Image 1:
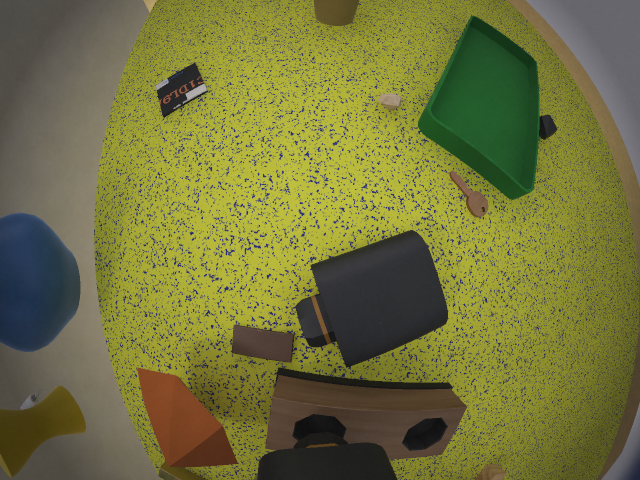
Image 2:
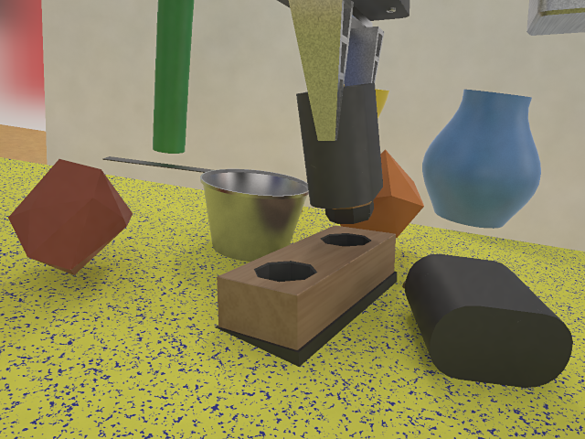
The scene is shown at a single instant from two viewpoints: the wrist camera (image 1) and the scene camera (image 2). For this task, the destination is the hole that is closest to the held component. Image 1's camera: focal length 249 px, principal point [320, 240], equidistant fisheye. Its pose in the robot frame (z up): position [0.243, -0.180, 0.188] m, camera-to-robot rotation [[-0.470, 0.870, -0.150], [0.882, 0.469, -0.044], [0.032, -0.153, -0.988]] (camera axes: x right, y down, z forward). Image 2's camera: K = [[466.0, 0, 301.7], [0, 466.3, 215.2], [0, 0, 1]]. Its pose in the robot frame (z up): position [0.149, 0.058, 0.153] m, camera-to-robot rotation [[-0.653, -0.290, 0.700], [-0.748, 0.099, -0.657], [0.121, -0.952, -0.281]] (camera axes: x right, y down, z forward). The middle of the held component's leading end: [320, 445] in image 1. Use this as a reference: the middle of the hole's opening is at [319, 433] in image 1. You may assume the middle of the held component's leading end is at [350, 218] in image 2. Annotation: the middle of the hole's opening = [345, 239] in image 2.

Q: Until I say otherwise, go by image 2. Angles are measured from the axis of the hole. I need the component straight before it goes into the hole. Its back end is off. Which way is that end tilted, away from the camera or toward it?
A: Toward the camera.
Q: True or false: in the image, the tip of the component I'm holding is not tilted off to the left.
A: True
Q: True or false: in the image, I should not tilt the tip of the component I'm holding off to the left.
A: False
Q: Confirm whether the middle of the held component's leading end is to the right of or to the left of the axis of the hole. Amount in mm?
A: Right, 2.4 mm
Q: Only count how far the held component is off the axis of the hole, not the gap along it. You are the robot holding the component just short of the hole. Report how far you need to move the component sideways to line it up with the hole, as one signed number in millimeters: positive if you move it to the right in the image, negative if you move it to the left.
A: -2.4 mm
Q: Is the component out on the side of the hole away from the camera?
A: No
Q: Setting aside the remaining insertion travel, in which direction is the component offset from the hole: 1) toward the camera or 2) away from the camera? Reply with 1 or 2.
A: 1
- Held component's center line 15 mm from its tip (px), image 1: [323, 468]
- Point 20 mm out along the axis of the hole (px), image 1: [319, 458]
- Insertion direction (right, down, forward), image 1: [-0.01, 0.02, 1.00]
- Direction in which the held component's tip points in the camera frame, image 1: [-0.10, -0.08, 0.99]
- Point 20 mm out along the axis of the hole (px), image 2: [346, 205]
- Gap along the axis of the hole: 13.0 mm
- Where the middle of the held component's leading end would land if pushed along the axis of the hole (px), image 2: [350, 240]
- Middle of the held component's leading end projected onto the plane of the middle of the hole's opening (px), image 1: [319, 429]
